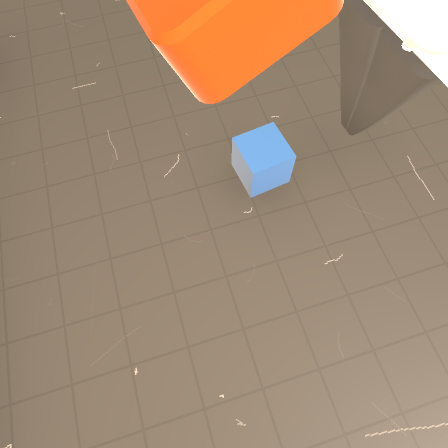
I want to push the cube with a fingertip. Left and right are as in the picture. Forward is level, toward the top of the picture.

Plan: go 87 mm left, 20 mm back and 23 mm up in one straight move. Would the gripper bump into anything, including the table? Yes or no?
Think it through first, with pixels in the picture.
Path of the gripper's tip: (349, 128) to (188, 132)
Height above the table: 8 mm to 31 mm
After 43 mm, a finger hits the cube at (277, 128).
Answer: Yes
